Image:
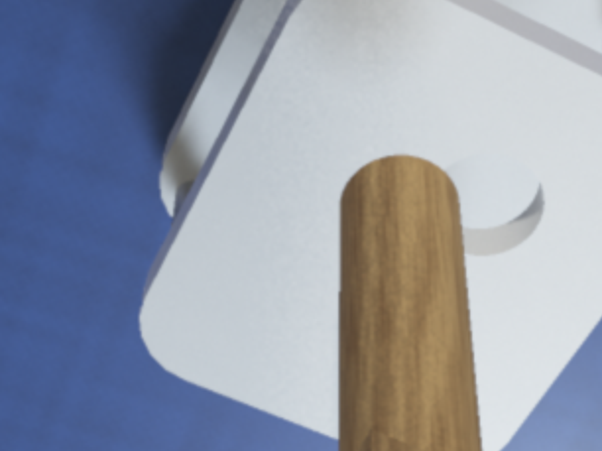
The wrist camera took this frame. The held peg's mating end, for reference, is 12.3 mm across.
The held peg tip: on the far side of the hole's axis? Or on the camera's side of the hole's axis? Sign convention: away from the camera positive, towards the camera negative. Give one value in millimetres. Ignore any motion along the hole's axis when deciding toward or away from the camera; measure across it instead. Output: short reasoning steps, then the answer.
Leading end at x=399, y=208, hole at x=485, y=205
Gap along the axis ≈ 11.0 mm
Pushed straight in, it lands at x=396, y=152
Its miss has a component of 62.1 px towards the camera
Scale that way ≈ 8.11 px/mm
Offset = 62.1 / 8.11 = 7.7 mm
So: -7.7
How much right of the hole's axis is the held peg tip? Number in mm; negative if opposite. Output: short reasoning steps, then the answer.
Leading end at x=399, y=208, hole at x=485, y=205
Gap along the axis ≈ 11.0 mm
Pushed straight in, it lands at x=396, y=152
Its miss has a component of 83.6 px left
Scale that way ≈ 9.31 px/mm
Offset = 83.6 / 9.31 = 9.0 mm
So: -9.0
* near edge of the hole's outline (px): x=481, y=153
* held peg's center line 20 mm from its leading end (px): x=404, y=325
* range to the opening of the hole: 18.9 cm
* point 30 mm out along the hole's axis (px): x=504, y=375
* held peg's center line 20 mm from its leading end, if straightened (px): x=404, y=325
